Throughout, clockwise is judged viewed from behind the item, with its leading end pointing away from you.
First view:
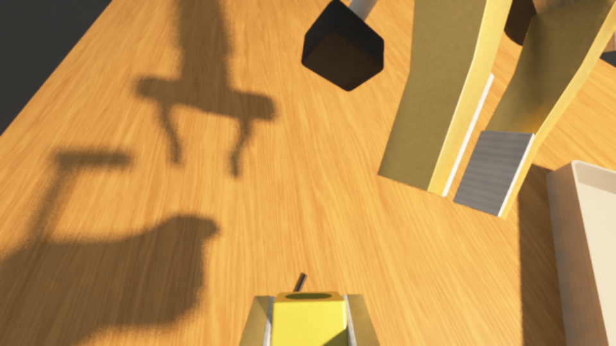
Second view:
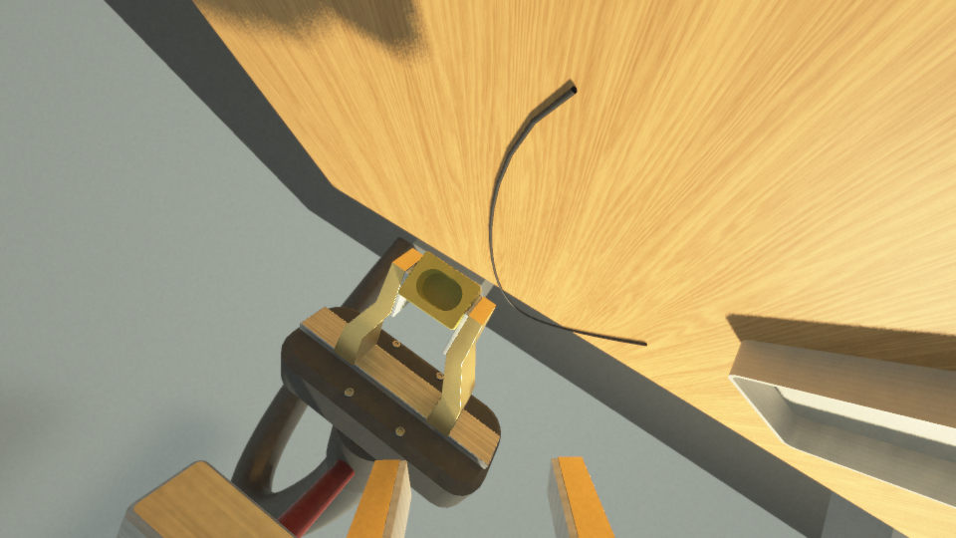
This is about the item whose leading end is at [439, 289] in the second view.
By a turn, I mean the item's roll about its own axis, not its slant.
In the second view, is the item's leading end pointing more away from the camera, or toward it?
Toward
